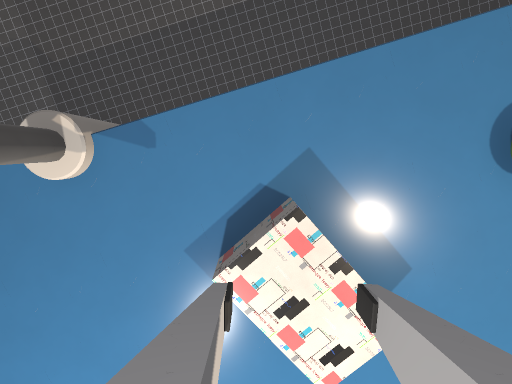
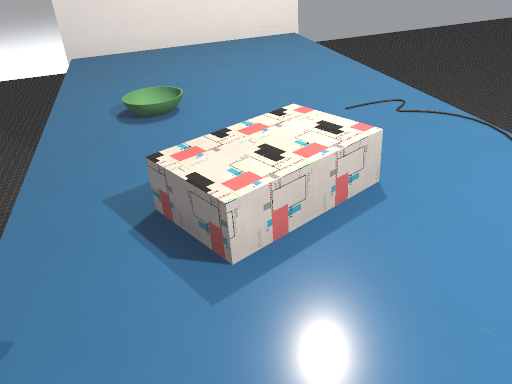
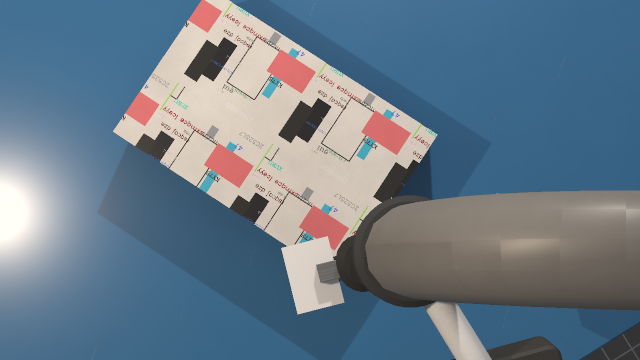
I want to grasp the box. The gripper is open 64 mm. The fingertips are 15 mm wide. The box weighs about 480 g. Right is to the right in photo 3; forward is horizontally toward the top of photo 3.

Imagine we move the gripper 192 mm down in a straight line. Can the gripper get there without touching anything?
No.
